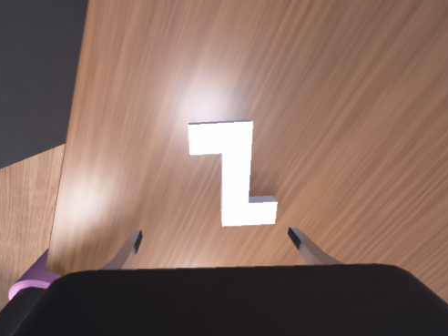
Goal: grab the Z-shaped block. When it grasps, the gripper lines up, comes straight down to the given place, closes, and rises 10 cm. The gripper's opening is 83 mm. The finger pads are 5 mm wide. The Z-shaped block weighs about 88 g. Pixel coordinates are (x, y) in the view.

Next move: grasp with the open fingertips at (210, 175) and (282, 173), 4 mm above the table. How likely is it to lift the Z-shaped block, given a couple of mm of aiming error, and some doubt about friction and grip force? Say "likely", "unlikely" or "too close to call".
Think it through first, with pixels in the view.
Way in: clear.
The fingers overlap it by 13 mm from their tips.
Width at the pads: 29 mm
Once gripped, the pads press on it head-on.
Weight: about 88 g
Center of mass: (234, 176), 2 mm horizontally from the middle of where it's gripped
The pads can hold that.
Answer: likely
